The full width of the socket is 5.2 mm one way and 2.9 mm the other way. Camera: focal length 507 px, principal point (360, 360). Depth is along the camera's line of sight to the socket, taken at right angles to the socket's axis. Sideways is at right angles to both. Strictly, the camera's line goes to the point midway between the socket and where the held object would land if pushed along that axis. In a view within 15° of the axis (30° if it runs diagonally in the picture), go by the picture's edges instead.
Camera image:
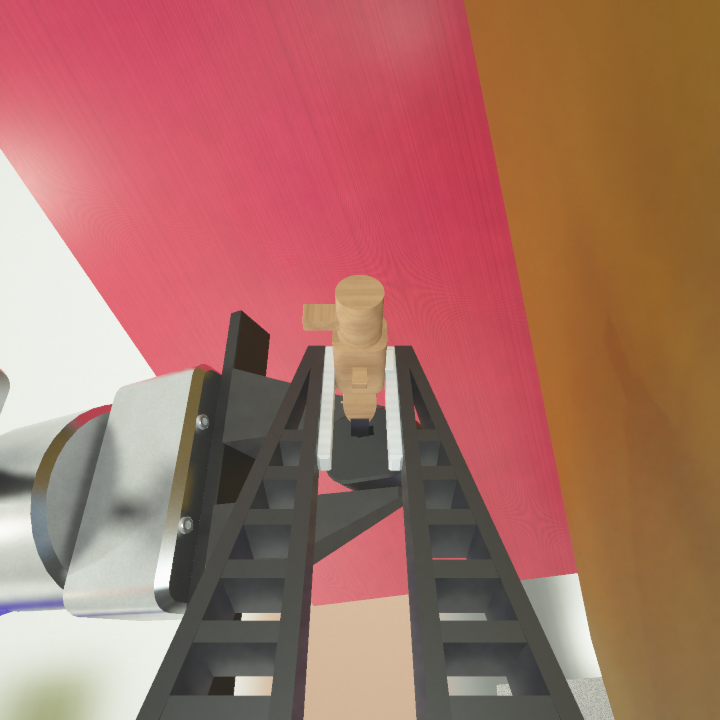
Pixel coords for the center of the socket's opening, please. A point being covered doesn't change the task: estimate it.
(365, 431)
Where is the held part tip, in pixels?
(359, 432)
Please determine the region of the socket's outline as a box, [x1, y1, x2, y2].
[357, 425, 373, 437]
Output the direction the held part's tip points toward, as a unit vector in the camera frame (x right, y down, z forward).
[0.00, 0.53, 0.85]
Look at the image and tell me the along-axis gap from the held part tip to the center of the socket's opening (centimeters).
0.91 cm
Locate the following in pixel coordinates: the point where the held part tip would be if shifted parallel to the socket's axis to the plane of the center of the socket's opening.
(374, 443)
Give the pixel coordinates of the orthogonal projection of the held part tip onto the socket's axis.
(350, 420)
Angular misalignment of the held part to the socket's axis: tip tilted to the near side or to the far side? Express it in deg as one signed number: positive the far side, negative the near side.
20
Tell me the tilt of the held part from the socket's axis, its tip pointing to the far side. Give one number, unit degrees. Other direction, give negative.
20
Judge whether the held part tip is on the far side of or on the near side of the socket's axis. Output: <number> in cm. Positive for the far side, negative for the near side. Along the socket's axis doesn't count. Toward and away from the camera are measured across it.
-0.49
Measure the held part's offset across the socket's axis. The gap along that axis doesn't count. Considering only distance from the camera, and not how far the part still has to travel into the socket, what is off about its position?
It is too close to the camera
